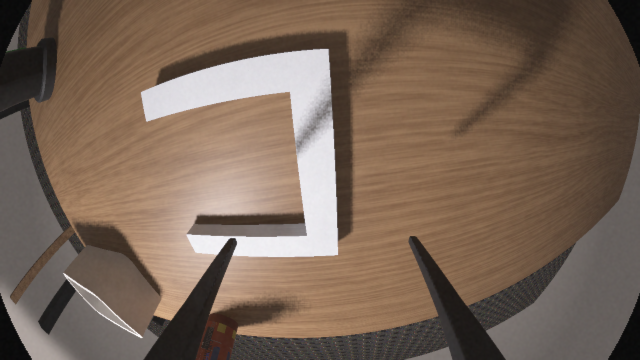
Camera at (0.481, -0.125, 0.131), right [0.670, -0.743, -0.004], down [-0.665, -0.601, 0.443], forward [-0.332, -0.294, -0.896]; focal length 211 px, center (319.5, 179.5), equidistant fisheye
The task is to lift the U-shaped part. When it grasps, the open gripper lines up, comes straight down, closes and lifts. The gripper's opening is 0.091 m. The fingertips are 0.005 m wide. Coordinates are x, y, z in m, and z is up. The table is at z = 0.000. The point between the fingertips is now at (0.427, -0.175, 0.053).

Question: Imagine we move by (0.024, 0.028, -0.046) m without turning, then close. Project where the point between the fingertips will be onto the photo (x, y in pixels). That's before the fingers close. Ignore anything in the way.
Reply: (315, 144)

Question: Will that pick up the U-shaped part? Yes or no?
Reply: Yes
